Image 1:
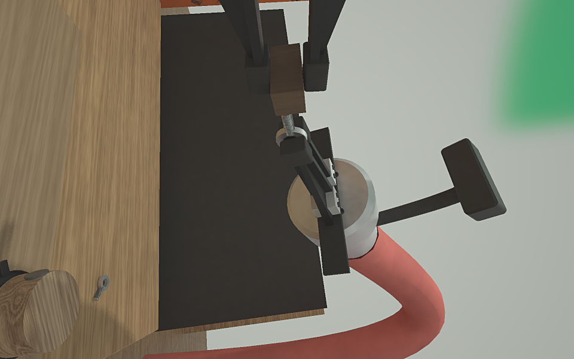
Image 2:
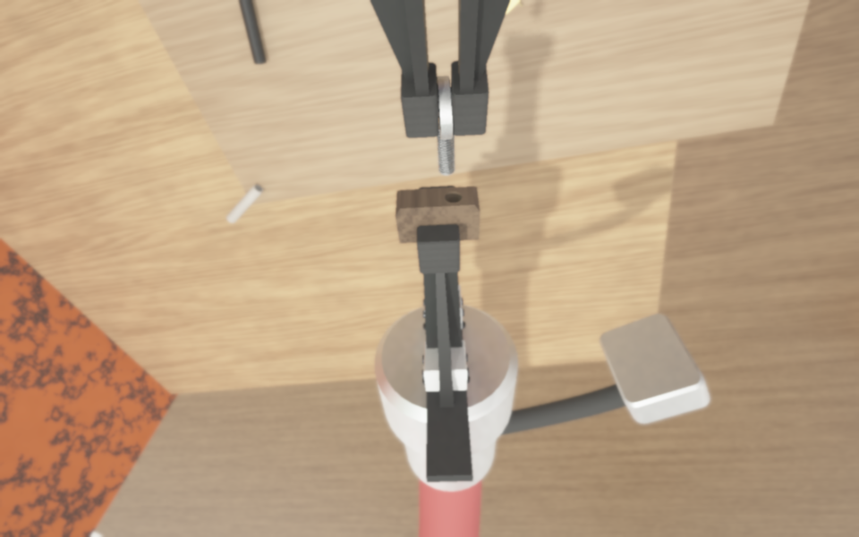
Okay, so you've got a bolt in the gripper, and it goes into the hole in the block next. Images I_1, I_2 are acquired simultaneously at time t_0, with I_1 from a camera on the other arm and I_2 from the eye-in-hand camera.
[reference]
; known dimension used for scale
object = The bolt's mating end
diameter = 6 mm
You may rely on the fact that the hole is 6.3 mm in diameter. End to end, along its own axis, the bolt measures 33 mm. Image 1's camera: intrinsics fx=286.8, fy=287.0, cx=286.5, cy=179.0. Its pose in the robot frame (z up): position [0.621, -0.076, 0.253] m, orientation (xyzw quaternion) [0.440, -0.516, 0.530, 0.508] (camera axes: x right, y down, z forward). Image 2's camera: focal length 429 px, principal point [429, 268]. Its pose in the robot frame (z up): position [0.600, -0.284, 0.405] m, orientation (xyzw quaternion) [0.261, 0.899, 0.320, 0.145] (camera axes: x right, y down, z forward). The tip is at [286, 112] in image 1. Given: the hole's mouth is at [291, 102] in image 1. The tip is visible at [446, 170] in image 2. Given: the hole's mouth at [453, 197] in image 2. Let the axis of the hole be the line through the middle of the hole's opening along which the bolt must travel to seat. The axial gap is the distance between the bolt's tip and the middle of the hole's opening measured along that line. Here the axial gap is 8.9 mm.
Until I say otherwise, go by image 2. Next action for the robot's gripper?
Shift the bolt 2.1 mm right and 3.8 mm toward the camera. Then guide it straight in.
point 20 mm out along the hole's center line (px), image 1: [295, 127]
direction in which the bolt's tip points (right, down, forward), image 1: [-0.13, -0.46, -0.88]
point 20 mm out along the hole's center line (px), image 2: [452, 149]
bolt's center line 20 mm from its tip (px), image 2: [445, 119]
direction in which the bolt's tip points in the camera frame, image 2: [0.06, 0.65, 0.76]
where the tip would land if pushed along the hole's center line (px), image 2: [447, 190]
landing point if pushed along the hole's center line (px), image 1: [283, 99]
